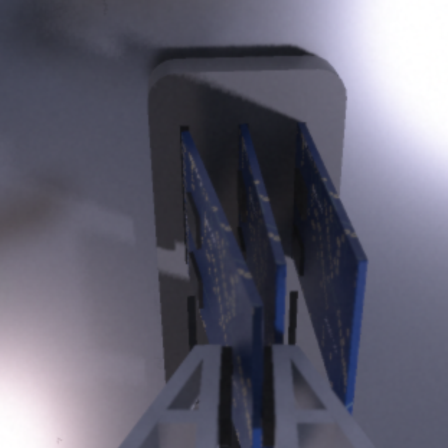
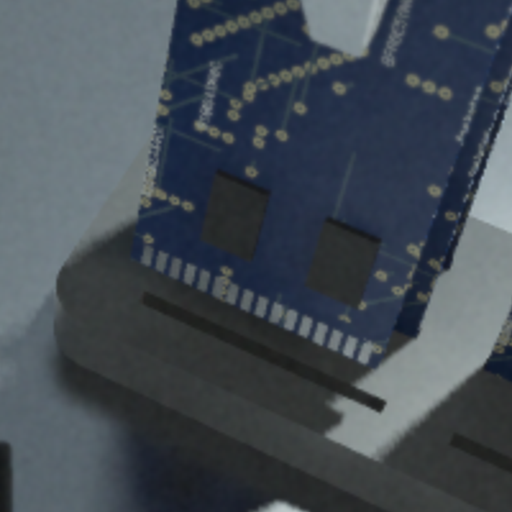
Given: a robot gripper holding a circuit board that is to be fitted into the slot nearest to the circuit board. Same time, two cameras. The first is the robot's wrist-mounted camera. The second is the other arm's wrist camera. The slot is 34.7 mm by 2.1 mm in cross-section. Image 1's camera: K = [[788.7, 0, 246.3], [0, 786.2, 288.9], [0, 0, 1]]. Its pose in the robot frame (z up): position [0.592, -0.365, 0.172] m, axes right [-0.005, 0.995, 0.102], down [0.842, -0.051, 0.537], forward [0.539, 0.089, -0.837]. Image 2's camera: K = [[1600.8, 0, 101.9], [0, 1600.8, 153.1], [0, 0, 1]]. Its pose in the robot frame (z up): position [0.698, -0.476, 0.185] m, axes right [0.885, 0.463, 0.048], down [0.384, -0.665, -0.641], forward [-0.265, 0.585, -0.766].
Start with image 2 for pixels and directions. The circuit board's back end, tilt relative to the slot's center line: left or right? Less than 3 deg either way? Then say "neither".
neither

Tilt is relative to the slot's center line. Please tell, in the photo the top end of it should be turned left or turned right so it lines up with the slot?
left

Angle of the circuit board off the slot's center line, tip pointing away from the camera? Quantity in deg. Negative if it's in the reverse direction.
-6

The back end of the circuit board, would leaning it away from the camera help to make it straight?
No

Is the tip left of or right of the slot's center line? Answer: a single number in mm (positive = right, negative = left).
-2.0

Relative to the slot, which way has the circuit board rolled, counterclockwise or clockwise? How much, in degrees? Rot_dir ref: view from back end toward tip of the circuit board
0 deg
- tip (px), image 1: (188,205)
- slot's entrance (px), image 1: (187,198)
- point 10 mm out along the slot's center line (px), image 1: (189,218)
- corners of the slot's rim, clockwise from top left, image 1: (179,125), (189,125), (194,263), (185,264)
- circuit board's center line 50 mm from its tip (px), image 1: (236,340)
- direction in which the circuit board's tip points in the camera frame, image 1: [-0.22, -0.53, 0.82]
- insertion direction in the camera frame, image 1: [-0.10, -0.54, 0.84]
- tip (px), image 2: (252,310)
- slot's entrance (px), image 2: (260,350)
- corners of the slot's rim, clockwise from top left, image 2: (144,290), (387,401), (381,413), (137,302)
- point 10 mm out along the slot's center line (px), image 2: (269,307)
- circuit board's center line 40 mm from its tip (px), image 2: (316,75)
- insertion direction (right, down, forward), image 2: [-0.05, 0.64, 0.77]
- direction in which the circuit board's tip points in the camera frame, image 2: [-0.11, 0.71, 0.70]
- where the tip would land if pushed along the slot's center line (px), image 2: (245,344)
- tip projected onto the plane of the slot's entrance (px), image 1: (187,190)
